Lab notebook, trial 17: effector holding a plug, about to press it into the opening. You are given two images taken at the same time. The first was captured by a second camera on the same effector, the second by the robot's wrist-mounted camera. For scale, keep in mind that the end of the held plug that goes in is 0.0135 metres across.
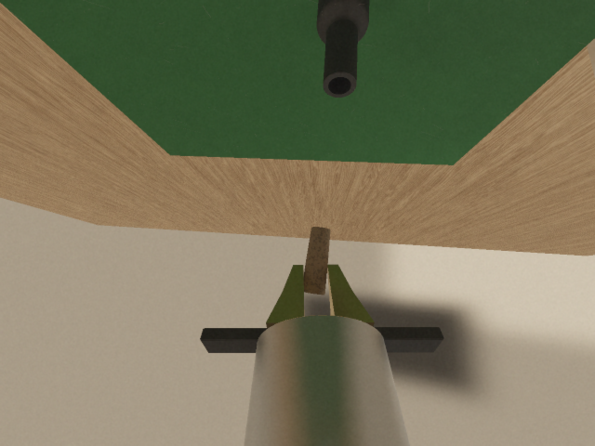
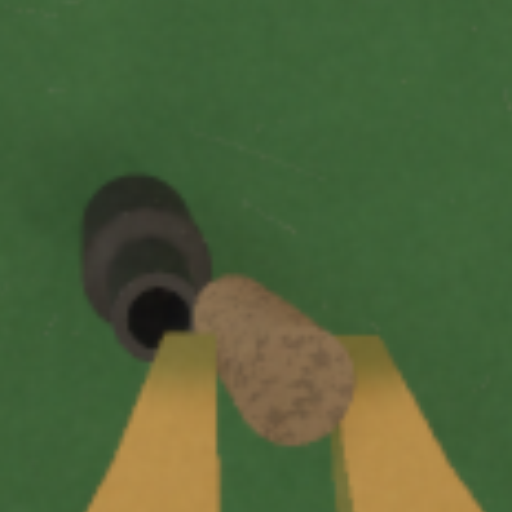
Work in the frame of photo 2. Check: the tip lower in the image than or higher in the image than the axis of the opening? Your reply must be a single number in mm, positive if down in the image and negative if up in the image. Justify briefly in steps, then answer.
Tip at (233, 315), opening at (158, 318)
Gap along the axis ≈ 86.7 mm
Pushed straight in, it lands at (184, 217)
Its miss has a component of 101.0 px up in the image
Scale that way ≈ 4.43 px/mm
Offset = 101.0 / 4.43 = 22.8 mm
Answer: -22.8
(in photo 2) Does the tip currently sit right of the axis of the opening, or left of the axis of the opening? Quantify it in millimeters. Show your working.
Tip at (233, 315), opening at (158, 318)
Gap along the axis ≈ 86.7 mm
Pushed straight in, it lands at (184, 217)
Its miss has a component of 26.1 px right
Scale that way ≈ 4.5 px/mm
Offset = 26.1 / 4.5 = 5.8 mm
Answer: 5.8 mm right
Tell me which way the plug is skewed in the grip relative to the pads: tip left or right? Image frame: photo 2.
left
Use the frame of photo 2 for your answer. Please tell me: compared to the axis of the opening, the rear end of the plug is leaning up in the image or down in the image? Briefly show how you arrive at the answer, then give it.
Tip at (233, 315)
30 mm back along its center line: (277, 365)
If it were straight, that would be at (263, 376)
The difference has a component of 10.5 px up in the image
At about 7.83 px/mm, that's 10.5 / 7.83 = 1.3 mm
Its rear end leans asin(1.3 / 30) = 2° that way, so its tip points down in the image
Answer: up
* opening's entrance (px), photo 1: (339, 86)
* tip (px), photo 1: (320, 228)
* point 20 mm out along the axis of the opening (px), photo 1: (338, 113)
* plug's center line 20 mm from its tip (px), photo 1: (317, 260)
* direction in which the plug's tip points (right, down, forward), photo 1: [0.14, -0.97, 0.19]
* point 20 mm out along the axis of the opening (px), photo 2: (164, 343)
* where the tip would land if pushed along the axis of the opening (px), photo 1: (327, 110)
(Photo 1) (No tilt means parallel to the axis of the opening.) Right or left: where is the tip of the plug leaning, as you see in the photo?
right
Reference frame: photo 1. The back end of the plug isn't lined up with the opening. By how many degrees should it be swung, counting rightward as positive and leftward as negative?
+4°
